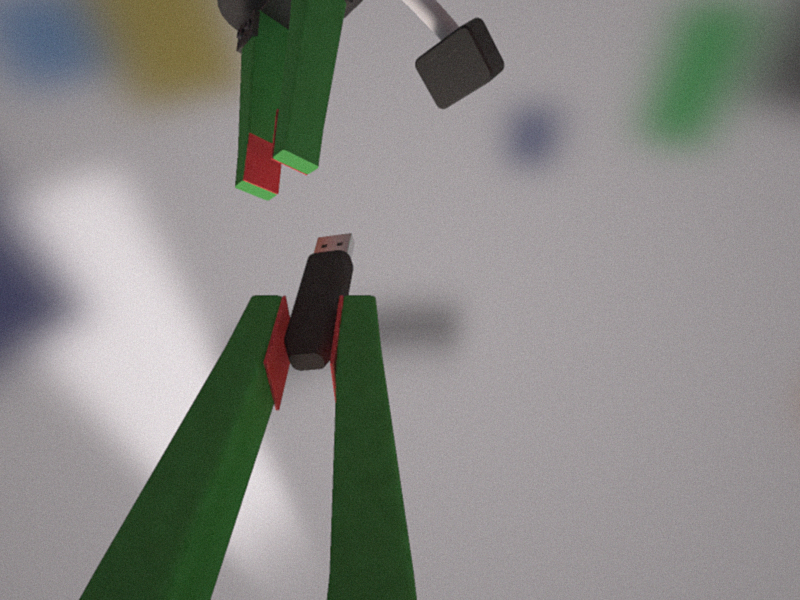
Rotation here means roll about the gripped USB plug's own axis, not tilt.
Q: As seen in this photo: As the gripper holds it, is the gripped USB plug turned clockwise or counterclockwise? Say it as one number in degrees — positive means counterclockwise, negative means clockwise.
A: 11
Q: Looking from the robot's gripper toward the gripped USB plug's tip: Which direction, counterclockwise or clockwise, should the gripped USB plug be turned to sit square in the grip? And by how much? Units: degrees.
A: 11° clockwise
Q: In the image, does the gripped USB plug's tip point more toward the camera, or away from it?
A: away
